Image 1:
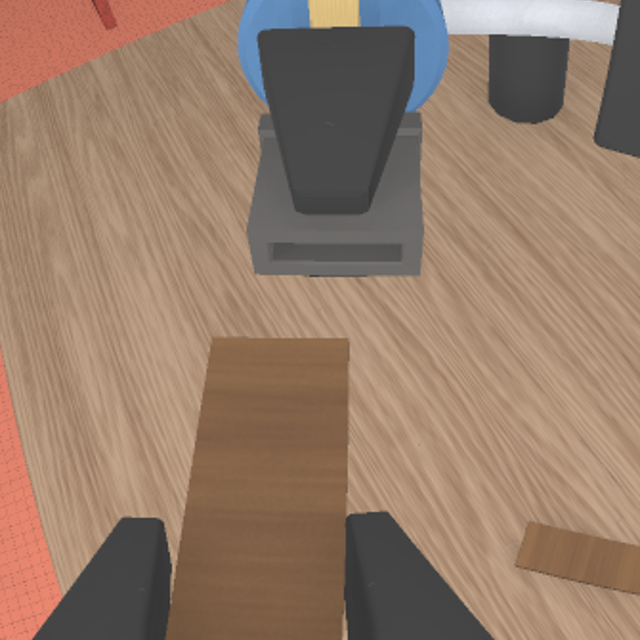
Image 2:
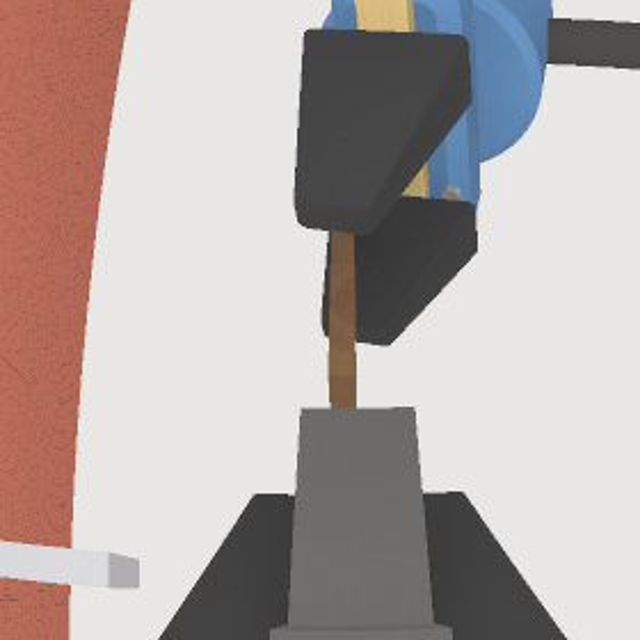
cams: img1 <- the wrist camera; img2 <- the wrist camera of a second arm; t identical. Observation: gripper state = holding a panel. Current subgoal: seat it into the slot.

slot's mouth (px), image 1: (335, 254)
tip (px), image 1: (280, 343)
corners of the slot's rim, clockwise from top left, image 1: (268, 244), (402, 245), (401, 263), (271, 262)
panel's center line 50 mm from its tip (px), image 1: (258, 601)
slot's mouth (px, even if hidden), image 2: (358, 494)
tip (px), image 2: (343, 427)
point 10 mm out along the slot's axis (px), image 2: (358, 441)
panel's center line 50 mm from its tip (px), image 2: (344, 246)
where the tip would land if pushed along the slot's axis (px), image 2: (343, 531)
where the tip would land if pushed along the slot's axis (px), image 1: (290, 261)
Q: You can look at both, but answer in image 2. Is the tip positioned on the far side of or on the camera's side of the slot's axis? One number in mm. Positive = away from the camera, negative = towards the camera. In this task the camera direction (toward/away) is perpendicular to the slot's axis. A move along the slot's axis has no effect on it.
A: 9.7
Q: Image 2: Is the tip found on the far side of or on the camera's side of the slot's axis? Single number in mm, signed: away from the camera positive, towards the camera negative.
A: 9.7
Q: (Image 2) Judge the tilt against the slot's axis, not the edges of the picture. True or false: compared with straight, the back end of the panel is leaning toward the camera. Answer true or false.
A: true
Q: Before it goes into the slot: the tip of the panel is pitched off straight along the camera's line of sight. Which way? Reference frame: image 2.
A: Away from the lens
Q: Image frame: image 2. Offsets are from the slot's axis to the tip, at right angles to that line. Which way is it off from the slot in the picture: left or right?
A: Left
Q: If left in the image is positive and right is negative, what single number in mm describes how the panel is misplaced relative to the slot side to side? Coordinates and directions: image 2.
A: +2.2 mm
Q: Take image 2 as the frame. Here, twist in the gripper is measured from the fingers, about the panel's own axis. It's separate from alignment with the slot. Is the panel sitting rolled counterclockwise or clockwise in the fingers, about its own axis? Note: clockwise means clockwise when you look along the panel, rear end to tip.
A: counterclockwise
